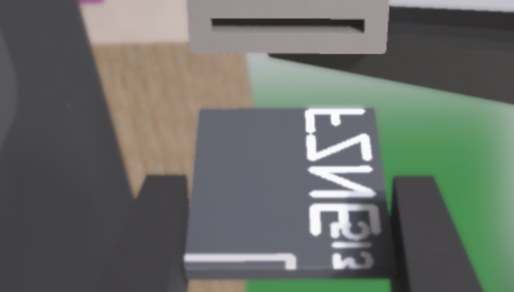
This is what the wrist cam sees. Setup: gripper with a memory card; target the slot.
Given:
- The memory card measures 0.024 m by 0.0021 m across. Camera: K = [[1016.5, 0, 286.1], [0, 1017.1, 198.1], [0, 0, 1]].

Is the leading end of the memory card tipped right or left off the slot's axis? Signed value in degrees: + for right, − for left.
-1
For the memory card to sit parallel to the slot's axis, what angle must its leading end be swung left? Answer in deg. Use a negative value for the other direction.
-1
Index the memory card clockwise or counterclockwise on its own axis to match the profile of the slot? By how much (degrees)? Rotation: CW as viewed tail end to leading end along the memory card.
0 degrees
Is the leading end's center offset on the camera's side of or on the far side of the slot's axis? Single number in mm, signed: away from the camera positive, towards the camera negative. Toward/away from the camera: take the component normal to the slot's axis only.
0.0
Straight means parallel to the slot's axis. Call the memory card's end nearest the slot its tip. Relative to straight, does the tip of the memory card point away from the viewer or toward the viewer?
toward
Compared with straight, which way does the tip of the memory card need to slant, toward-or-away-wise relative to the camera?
Away from the camera
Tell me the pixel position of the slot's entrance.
(287, 25)
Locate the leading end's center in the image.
(286, 113)
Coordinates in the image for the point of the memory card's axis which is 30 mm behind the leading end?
(290, 262)
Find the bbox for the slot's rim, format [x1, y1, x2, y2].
[210, 18, 365, 33]
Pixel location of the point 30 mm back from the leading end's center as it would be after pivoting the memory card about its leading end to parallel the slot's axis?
(285, 251)
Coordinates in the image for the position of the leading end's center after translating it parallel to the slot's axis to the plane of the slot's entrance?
(287, 25)
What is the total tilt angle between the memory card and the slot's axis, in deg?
3 degrees
